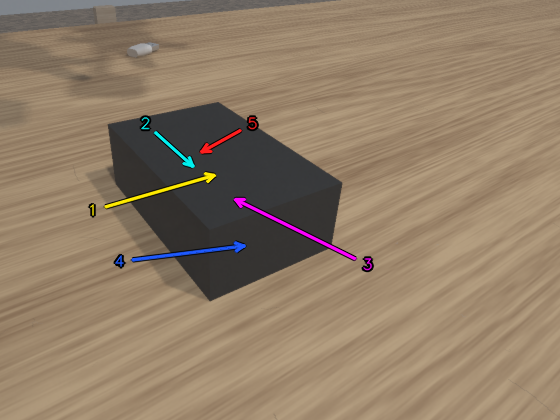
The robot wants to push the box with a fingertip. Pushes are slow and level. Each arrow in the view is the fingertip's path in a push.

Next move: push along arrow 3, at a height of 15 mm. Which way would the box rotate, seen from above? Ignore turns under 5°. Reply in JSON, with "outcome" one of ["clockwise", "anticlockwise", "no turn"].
{"outcome": "no turn"}
